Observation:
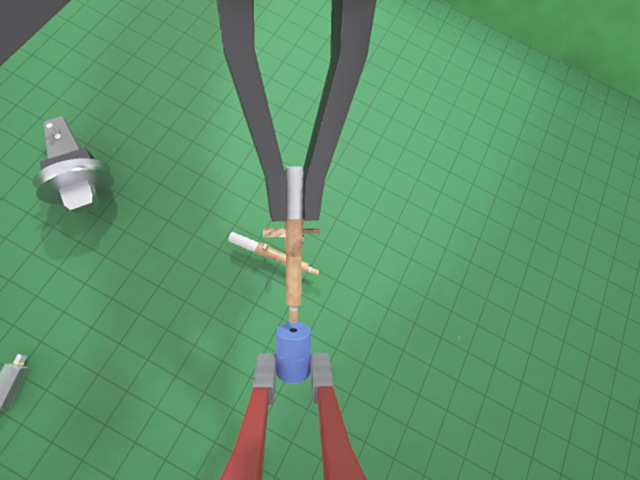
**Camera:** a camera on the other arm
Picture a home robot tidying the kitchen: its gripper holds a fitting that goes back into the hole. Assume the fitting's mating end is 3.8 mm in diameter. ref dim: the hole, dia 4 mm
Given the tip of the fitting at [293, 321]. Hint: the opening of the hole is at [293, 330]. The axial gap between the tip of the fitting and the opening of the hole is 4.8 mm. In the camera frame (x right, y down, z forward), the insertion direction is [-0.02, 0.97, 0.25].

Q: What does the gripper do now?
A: It's lined up and straight, so push it straight in.
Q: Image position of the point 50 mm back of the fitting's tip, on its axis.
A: [294, 218]
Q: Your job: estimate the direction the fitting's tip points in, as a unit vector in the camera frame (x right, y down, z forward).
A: [-0.02, 0.97, 0.25]
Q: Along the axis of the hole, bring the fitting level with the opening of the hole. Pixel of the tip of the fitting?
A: [293, 330]
